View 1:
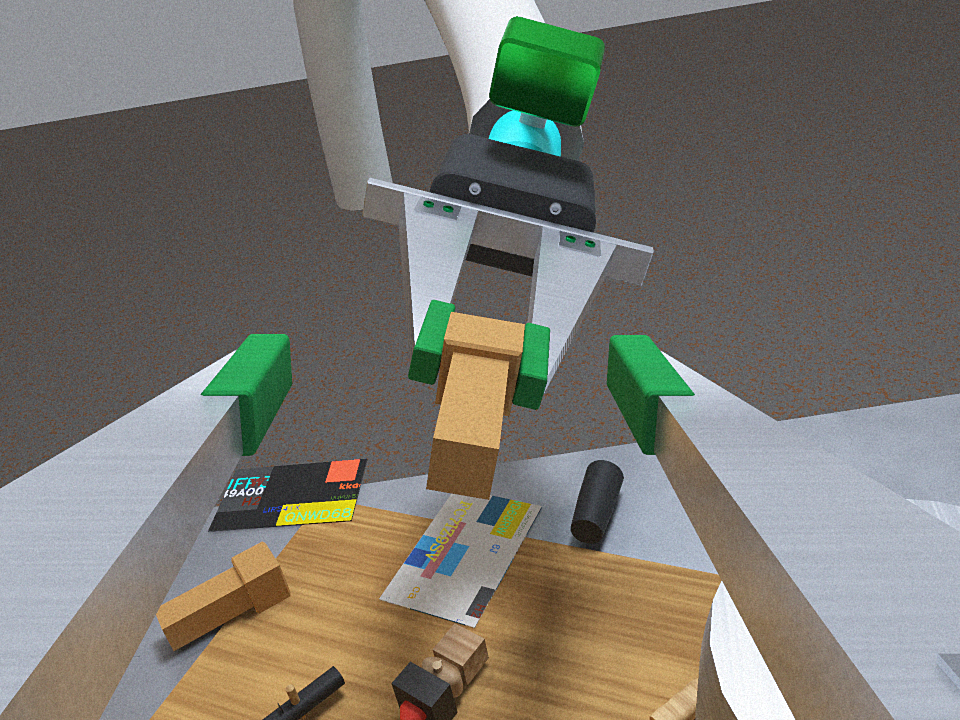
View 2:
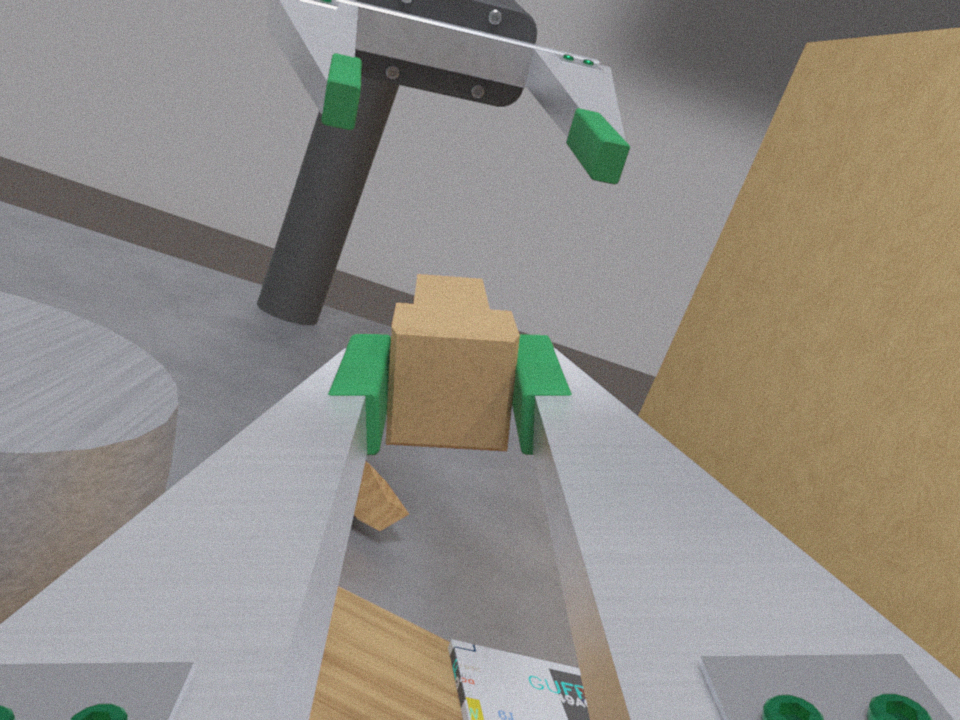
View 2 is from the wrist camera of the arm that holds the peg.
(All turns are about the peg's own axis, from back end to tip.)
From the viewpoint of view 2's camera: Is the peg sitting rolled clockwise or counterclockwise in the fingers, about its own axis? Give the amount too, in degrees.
Clockwise, 4°

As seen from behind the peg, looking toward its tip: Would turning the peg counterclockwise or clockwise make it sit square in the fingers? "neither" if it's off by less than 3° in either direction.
Counterclockwise

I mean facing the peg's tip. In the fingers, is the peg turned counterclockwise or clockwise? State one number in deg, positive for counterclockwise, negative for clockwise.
4
